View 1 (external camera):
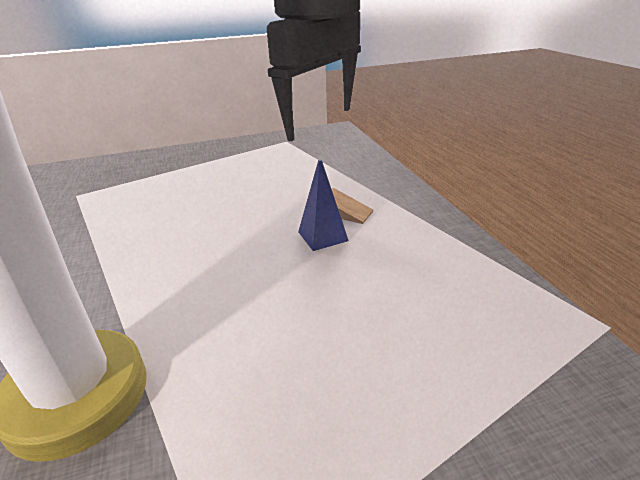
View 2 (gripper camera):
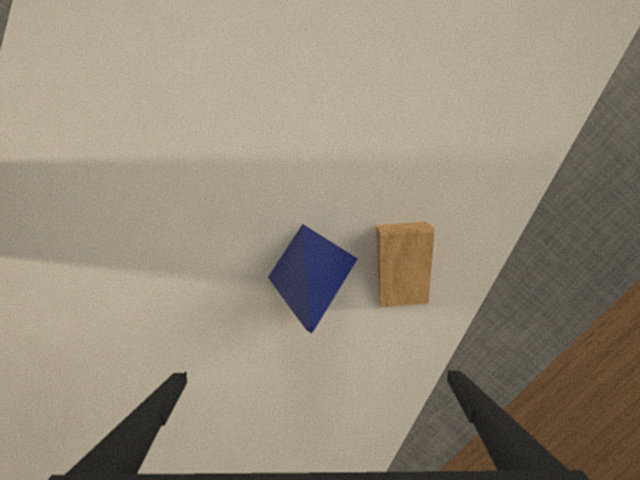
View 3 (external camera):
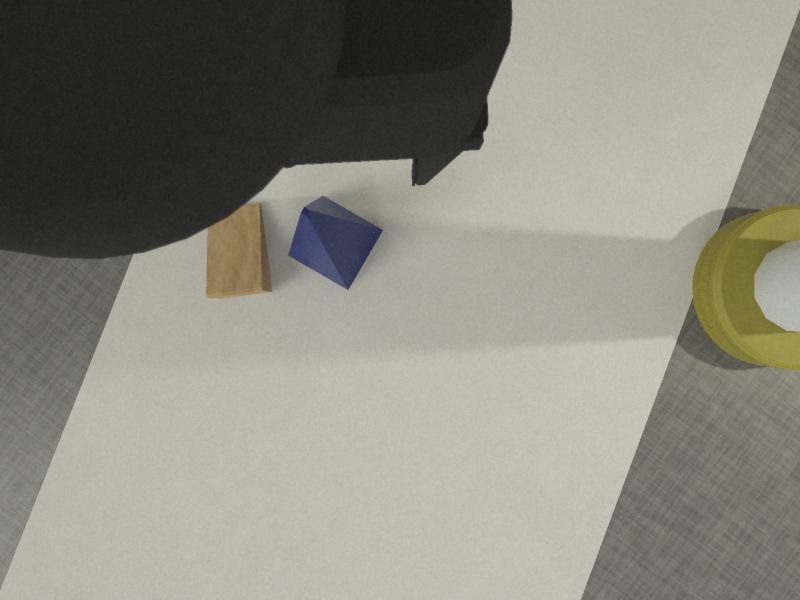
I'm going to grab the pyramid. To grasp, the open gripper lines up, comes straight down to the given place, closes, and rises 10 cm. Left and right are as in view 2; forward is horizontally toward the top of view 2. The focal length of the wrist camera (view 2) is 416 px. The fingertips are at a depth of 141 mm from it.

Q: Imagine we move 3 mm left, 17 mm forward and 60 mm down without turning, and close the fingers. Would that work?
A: No.

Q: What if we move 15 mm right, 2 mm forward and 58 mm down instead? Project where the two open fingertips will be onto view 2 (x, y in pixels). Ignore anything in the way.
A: (255, 303) and (440, 302)

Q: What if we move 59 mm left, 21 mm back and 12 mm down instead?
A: (42, 410) and (276, 408)

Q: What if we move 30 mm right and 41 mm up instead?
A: (261, 468) and (620, 465)

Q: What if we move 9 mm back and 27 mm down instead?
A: (208, 360) and (425, 359)

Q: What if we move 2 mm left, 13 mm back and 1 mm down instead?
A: (184, 409) and (436, 407)

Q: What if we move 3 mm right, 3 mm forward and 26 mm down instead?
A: (215, 332) and (435, 331)
